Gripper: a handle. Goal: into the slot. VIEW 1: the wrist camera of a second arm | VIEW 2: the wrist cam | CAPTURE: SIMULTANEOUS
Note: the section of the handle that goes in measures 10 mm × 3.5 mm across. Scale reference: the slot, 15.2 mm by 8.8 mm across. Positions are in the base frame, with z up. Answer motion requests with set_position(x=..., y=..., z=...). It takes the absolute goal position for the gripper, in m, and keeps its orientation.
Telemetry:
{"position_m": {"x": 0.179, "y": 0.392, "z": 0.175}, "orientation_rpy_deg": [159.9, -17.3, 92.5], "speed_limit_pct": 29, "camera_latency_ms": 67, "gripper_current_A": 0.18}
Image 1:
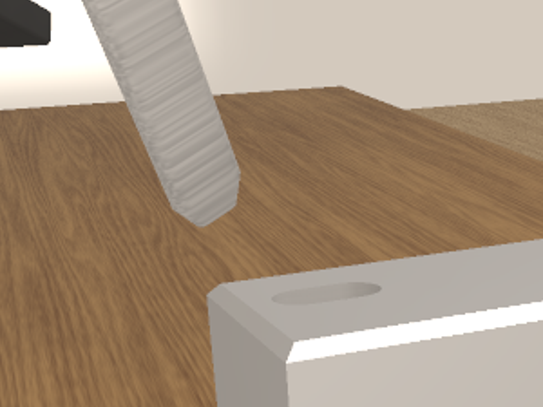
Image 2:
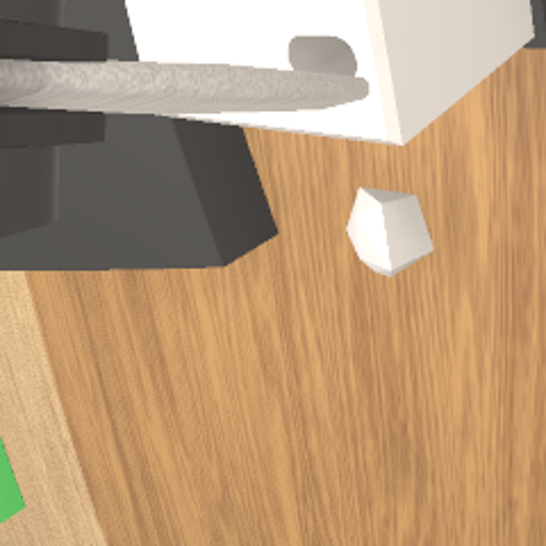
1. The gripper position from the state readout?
{"x": 0.179, "y": 0.392, "z": 0.175}
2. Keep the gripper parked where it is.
set_position(x=0.179, y=0.392, z=0.175)
